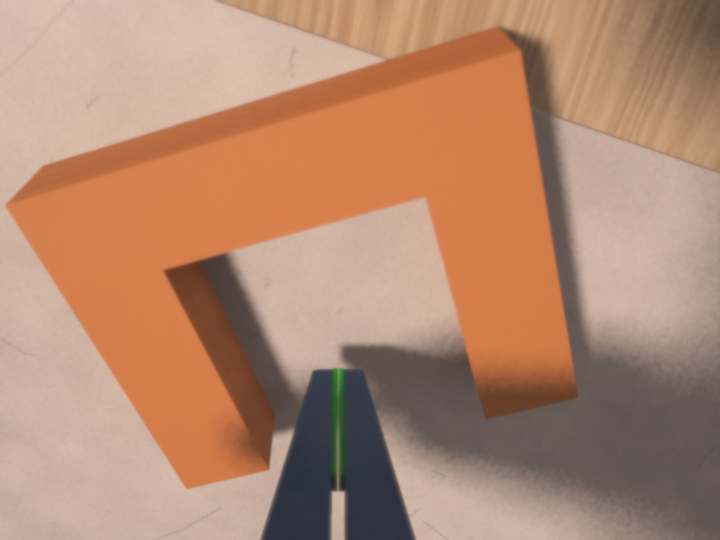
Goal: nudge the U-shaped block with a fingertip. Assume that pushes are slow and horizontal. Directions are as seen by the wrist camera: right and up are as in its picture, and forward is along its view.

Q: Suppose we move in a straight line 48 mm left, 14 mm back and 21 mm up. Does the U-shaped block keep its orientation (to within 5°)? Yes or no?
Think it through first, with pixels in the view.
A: The push goes from (338, 375) to (119, 291).
In the view, it goes mostly left.
The center of mass is at (311, 259). Projected to the push's height, it's at (311, 265).
The push's line passes below the center of mass.
Pushing left, below the center of mass, turns it clockwise.
Answer: No

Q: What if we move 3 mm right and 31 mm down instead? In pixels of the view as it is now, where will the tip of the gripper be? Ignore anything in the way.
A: (349, 501)

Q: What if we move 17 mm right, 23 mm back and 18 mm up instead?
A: (414, 307)

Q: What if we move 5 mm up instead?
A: (338, 356)

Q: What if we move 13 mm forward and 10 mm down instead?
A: (339, 408)
